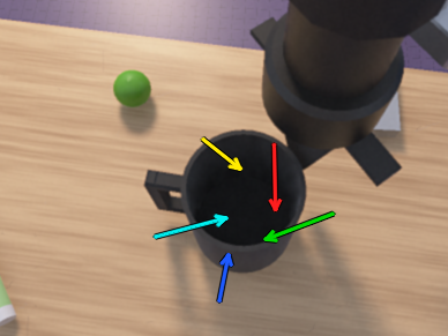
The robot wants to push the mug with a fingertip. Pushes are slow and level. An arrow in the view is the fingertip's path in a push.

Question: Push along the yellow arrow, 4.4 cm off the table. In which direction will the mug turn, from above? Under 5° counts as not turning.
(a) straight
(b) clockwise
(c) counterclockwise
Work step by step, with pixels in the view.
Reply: The push goes from (203, 139) to (240, 168).
In the view, it goes mostly right.
The center of mass is at (235, 207).
The push's line passes above the center of mass.
Pushing right, above the center of mass, turns it clockwise.
Answer: b
